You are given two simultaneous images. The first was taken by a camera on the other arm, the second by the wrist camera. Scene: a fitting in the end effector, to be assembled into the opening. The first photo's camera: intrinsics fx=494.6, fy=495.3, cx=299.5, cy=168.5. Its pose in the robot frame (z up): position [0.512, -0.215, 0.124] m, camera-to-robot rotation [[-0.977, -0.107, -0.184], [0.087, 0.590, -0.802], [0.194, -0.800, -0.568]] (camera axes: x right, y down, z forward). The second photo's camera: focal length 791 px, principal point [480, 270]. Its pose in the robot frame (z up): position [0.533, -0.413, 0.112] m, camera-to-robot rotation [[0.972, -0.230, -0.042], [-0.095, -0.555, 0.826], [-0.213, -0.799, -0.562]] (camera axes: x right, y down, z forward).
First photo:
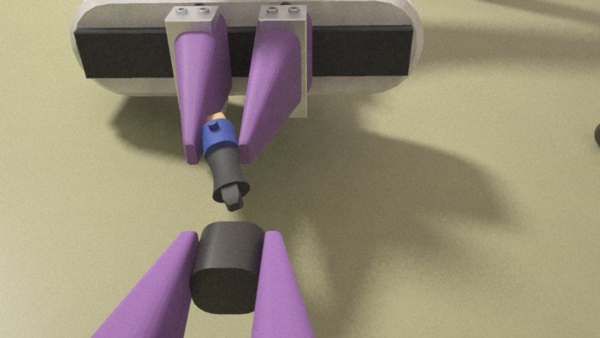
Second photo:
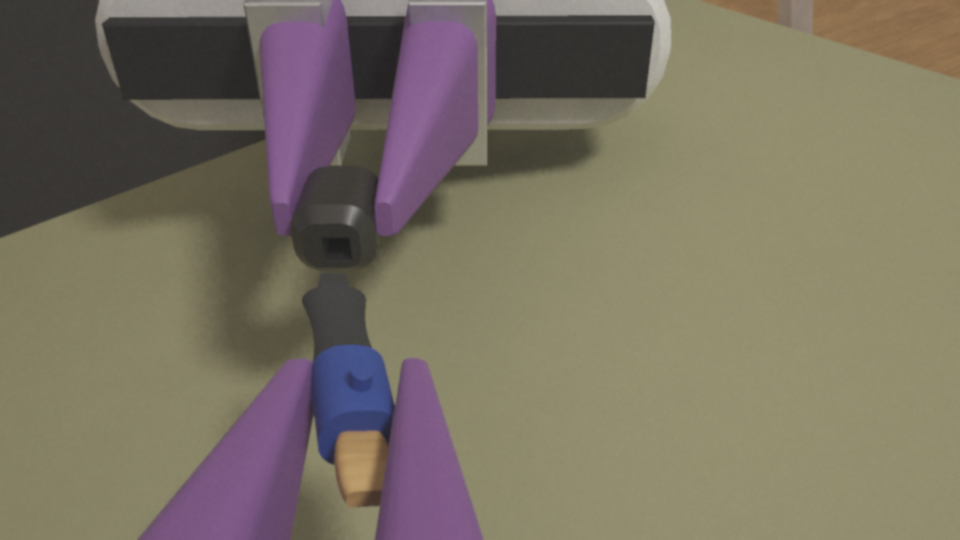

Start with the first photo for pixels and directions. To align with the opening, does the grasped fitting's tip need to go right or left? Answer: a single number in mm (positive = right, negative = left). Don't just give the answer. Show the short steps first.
Tip at [234, 207], opening at [232, 239]
Gap along the axis ≈ 10.1 mm
Pushed straight in, it lands at [229, 235]
Its miss has a component of 3.8 px left
Scale that way ≈ 4.44 px/mm
Offset = 3.8 / 4.44 = 0.9 mm
Answer: 0.9
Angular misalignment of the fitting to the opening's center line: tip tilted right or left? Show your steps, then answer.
Tip at [234, 207]
30 mm back along its center line: [220, 142]
If it were straight, that would be at [246, 142]
The difference has a component of 25.9 px left
At about 3.46 px/mm, that's 25.9 / 3.46 = 7.5 mm
Its back end leans asin(7.5 / 30) = 14° that way, so its tip points right
Answer: Right
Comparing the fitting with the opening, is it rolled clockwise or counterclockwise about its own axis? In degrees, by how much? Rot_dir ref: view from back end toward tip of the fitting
13° clockwise
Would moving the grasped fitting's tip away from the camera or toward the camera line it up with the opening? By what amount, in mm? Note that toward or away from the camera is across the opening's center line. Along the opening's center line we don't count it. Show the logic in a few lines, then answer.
The first photo: tip at [234, 207], opening at [232, 239]
The second photo: tip at [330, 278], opening at [336, 249]
Let g be the gap along the axis, d the offset away from the first photo's camera, and s the offset to the right in the first photo
s ≈ -0.9 mm
In the first photo it looks 7.7 mm out along the axis: 0.69 g - 0.72 d = 7.7
In the second photo it looks 4.8 mm out along the axis: 0.58 g + 0.7 d + 0.42 s = 4.8
Solving: g = 10.1 mm, d = -1.0 mm
Answer: 1.0 mm away
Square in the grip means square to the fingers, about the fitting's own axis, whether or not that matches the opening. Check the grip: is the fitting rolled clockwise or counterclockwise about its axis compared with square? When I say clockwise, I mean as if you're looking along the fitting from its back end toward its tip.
Clockwise
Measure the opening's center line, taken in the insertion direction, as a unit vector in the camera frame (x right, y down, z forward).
[-0.01, 0.57, -0.82]
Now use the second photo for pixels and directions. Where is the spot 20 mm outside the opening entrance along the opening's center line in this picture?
[317, 324]
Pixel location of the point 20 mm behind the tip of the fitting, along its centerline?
[344, 358]
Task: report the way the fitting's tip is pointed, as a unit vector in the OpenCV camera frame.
[-0.25, -0.55, 0.80]
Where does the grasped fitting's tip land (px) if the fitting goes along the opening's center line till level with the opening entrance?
[339, 243]
